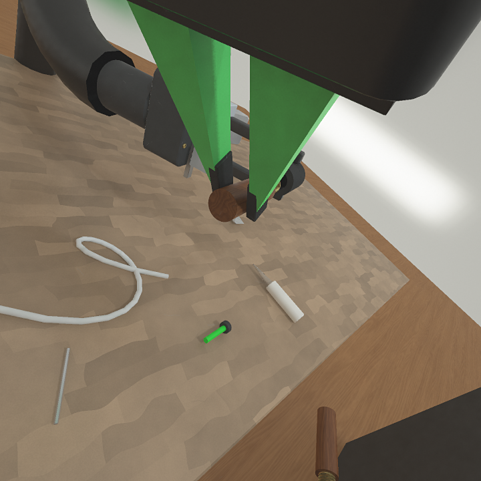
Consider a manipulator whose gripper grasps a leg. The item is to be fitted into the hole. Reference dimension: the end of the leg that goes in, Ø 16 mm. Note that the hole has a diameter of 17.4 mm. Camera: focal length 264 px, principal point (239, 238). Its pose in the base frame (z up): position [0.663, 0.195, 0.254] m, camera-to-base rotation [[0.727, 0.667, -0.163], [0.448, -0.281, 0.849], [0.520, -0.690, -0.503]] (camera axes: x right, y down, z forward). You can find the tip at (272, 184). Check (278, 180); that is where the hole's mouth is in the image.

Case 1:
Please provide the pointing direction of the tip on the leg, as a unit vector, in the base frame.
[-0.01, 1.00, 0.06]
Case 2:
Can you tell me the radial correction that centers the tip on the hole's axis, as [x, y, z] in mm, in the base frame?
[-1.8, 0.1, -1.4]
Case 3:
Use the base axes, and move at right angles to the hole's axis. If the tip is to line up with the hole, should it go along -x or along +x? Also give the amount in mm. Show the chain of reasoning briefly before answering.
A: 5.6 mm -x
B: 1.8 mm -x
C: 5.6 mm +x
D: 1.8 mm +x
Move down in the image ≈ -0.9 mm, along [0.87, 0.04, -0.49]
Move farther from the camera ≈ 2.1 mm, along [-0.49, 0.07, -0.87]
x: -0.9 × 0.87 + 2.1 × -0.49 = -1.8 mm
Final answer: B
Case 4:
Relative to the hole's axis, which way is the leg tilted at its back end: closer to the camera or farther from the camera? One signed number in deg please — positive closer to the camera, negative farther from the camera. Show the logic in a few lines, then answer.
Tip at (272, 184)
50 mm back along its center line: (246, 195)
If it were straight, that would be at (244, 196)
The difference has a component of 1.6 px closer to the camera
At about 1.21 px/mm, that's 1.6 / 1.21 = 1.3 mm
Its back end leans asin(1.3 / 50) = 1° that way, so its tip points farther from the camera
Final answer: +1
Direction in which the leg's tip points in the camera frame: [0.47, -0.33, 0.82]
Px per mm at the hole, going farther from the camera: 1.0
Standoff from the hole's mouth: 19.9 mm
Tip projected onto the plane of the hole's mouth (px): (280, 180)
